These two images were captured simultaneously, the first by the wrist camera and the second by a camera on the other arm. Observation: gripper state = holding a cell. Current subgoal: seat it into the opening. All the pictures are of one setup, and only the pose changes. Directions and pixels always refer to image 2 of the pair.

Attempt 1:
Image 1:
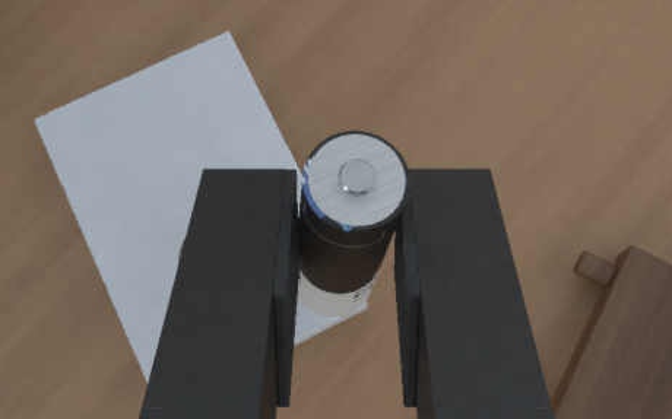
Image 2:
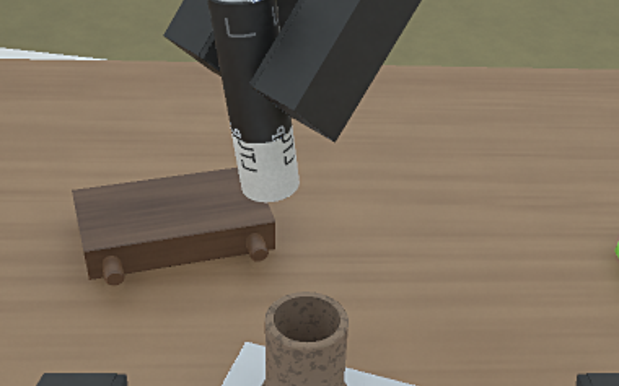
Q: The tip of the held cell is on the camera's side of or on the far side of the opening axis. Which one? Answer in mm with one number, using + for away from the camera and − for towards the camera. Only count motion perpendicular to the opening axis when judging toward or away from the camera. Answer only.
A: 20.8

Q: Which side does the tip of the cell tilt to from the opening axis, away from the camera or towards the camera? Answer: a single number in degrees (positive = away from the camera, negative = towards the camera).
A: 0.4

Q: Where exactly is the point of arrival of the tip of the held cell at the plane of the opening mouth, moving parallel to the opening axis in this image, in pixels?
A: [271, 264]

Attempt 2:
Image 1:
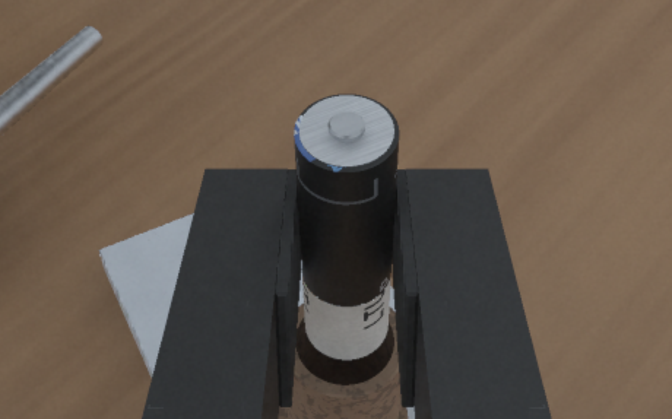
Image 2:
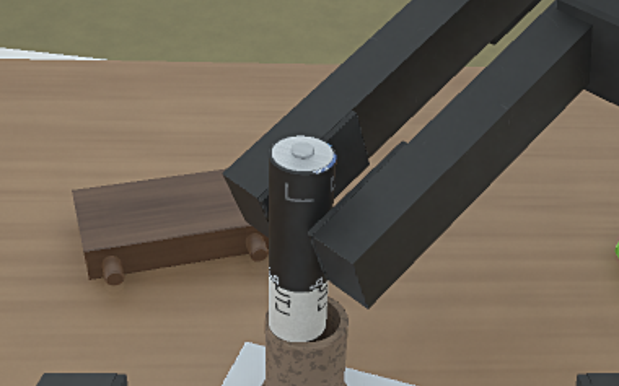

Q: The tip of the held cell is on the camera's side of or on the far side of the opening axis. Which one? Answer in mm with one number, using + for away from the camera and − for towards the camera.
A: -1.9

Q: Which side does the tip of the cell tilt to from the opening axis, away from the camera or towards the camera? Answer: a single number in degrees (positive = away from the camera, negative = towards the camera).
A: 0.6

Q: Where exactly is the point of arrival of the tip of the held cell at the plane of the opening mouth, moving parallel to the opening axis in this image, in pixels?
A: [297, 323]

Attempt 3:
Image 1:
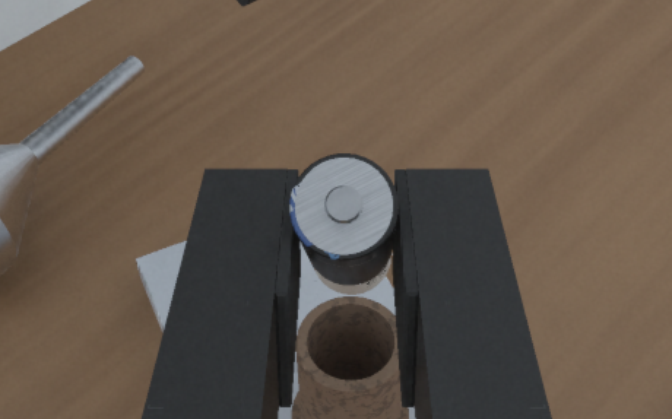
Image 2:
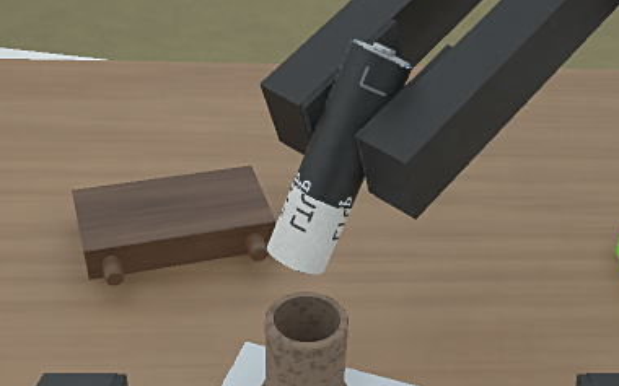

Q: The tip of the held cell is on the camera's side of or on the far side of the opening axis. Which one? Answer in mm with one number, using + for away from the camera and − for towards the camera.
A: -3.2

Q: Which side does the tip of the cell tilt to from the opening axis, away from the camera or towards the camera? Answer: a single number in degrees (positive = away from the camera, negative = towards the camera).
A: -20.9

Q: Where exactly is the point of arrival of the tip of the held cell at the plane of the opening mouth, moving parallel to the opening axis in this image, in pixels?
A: [294, 327]

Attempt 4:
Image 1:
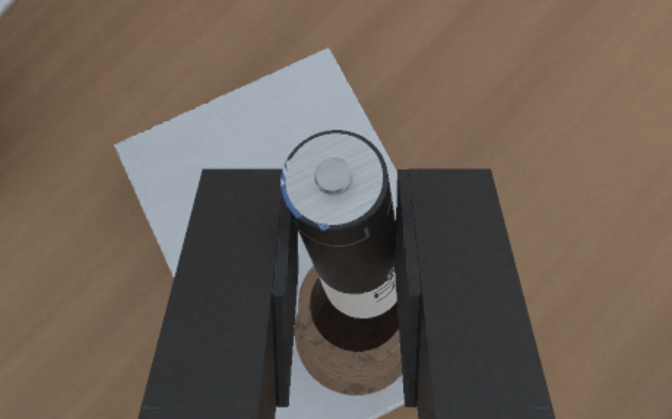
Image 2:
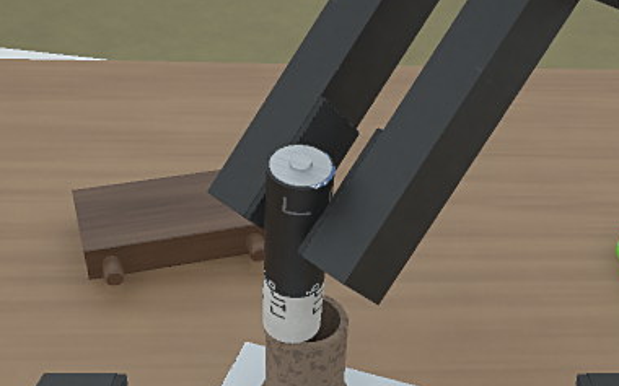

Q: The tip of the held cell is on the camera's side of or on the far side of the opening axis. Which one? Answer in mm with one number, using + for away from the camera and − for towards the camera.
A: -2.2

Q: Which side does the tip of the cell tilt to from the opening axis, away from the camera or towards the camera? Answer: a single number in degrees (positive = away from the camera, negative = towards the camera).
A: 5.9

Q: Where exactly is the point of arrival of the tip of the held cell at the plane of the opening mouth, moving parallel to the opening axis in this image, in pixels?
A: [291, 324]
